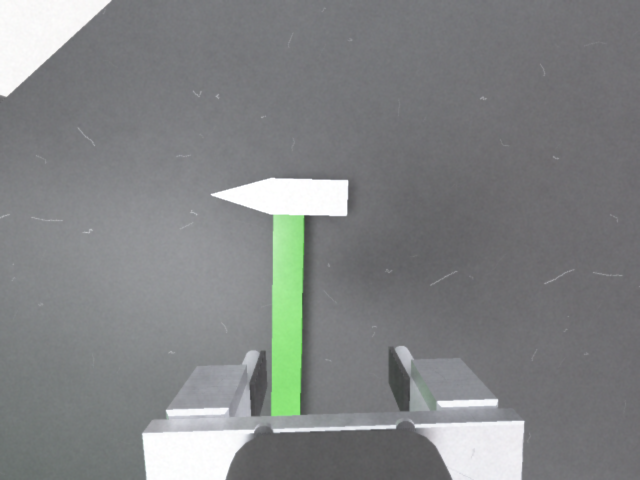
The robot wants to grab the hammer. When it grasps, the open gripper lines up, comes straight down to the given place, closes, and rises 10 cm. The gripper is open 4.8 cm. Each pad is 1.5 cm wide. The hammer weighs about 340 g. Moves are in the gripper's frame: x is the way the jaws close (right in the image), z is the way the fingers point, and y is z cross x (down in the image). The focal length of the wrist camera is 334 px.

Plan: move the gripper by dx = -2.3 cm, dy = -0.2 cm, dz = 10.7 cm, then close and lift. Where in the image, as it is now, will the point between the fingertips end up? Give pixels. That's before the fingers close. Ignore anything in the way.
[289, 290]

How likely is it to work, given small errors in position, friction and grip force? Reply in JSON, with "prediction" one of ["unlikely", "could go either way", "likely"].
{"prediction": "could go either way"}
